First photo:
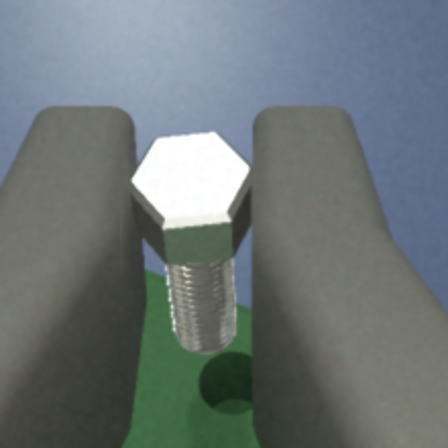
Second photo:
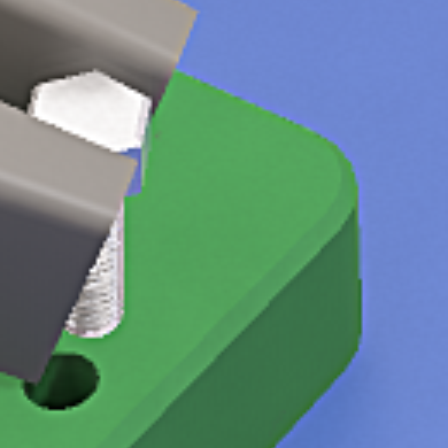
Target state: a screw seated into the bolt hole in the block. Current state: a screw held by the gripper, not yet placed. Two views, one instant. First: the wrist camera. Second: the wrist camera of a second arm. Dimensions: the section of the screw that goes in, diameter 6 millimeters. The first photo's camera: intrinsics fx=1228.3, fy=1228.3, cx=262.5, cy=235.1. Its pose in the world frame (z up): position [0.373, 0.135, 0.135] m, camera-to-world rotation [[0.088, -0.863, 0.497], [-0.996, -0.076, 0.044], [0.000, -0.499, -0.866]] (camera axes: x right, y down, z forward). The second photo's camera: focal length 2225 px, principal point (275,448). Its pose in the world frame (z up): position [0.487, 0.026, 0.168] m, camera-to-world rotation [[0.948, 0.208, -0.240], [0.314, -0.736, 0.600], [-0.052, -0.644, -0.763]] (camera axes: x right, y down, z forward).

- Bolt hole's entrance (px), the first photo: (232,382)
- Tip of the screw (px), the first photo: (205,330)
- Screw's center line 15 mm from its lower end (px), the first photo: (196,237)
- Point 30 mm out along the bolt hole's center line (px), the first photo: (224,230)
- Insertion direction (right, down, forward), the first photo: [0.00, 0.50, 0.87]
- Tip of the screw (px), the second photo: (89,314)
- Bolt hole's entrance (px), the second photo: (60,380)
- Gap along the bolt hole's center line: 6.5 mm
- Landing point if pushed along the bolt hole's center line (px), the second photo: (97,364)
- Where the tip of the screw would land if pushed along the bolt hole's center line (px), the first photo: (208,358)

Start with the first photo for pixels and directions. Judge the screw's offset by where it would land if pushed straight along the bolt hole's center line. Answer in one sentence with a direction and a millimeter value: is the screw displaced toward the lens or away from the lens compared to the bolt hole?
It is displaced 2.9 mm away from the lens.

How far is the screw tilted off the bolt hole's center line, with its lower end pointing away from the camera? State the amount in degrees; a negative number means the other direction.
-6

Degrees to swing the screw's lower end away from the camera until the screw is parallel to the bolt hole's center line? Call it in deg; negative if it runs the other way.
6
